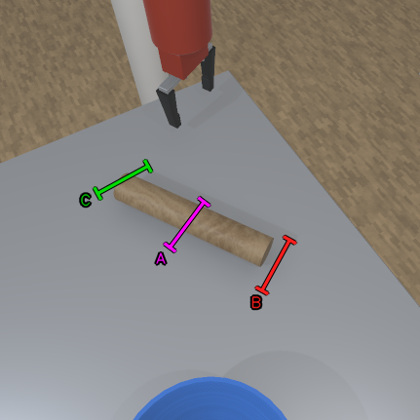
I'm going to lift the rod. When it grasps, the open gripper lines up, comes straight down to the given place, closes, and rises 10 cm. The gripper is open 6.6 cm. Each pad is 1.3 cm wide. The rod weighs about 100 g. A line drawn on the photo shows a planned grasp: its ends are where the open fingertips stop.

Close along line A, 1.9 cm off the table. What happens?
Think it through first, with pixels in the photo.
Open fingertips: [169, 247] and [203, 201]
Way in: clear.
The fingers overlap it by 1.5 cm from their tips.
Width at the pads: 3.3 cm
Once gripped, the pads press on it about 10° from head-on.
Weight: about 100 g
Center of mass: [191, 218], 0.1 cm horizontally from the middle of where it's gripped
The pads can hold that.
Answer: It's held firmly, and lifts cleanly.
